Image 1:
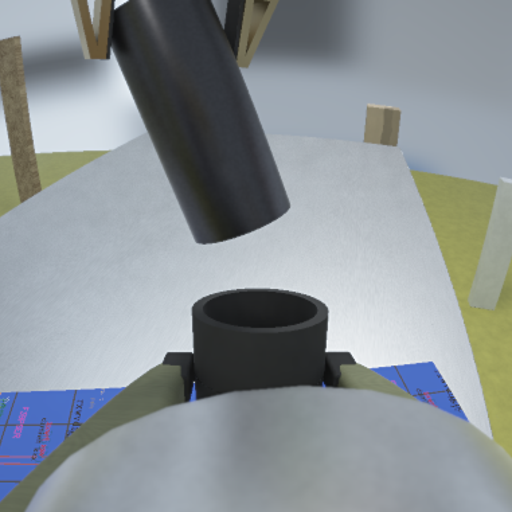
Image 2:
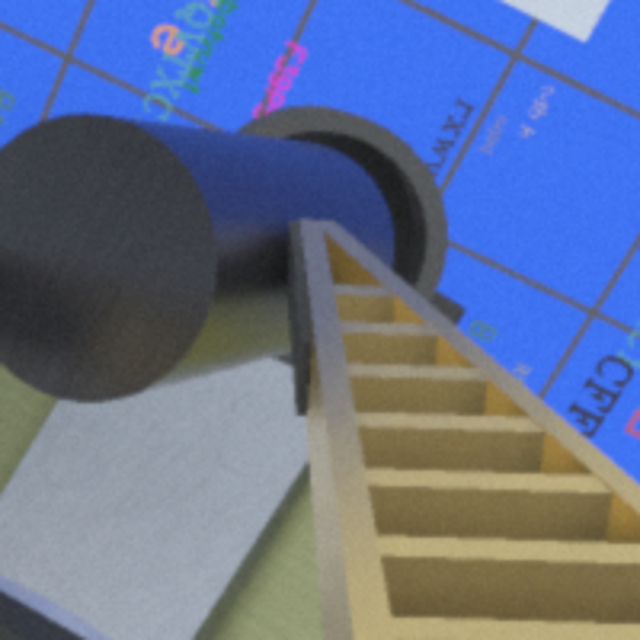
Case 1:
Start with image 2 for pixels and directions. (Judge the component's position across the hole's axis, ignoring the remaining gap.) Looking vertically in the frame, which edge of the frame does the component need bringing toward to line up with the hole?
The bottom edge
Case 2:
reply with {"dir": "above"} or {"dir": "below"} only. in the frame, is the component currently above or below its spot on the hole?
{"dir": "above"}
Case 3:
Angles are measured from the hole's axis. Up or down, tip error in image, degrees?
Down 4.8°
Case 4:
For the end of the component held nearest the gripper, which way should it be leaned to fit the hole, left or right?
right
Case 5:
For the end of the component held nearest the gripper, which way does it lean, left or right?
left
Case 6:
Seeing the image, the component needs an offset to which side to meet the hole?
The right
